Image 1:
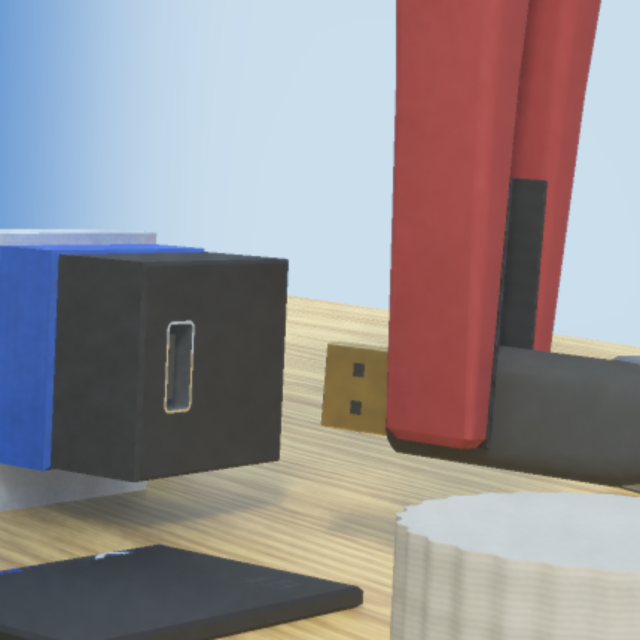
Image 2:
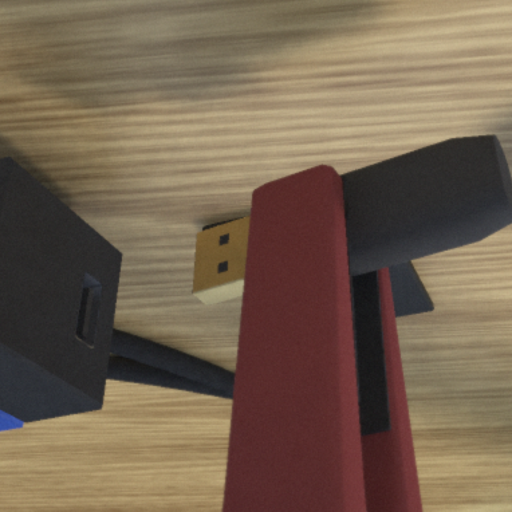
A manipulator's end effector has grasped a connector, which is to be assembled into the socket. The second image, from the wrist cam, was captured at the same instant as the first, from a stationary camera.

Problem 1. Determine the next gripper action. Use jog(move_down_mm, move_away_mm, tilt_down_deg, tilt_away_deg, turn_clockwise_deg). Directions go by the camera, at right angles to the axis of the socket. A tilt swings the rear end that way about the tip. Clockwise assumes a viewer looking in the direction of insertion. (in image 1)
jog(0.4, -3.9, -1, -4, -2)
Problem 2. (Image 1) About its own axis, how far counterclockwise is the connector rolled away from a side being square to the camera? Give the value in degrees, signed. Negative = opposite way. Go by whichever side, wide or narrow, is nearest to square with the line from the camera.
6
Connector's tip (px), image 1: x=331, y=383
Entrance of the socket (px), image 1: x=179, y=366
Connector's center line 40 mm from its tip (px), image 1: x=585, y=419
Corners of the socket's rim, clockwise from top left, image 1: x=169, y=324, x=192, y=323, x=188, y=408, x=165, y=410
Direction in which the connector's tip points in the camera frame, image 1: [-0.85, -0.09, 0.52]
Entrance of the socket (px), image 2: x=88, y=309
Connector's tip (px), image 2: x=201, y=268
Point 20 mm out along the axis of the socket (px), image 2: x=186, y=286
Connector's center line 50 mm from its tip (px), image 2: x=498, y=178
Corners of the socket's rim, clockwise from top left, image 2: x=85, y=271, x=101, y=284, x=92, y=347, x=75, y=335
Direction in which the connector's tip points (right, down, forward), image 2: [-0.87, 0.29, 0.39]
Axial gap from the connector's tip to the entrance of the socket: 2.51 cm
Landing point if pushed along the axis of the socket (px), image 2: x=75, y=298
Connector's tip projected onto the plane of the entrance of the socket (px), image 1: x=196, y=366
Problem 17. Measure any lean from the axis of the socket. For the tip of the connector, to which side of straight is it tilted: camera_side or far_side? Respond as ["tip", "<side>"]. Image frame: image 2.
["tip", "far_side"]
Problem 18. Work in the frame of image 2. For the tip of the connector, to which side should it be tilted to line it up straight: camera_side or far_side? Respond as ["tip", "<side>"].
["tip", "camera_side"]
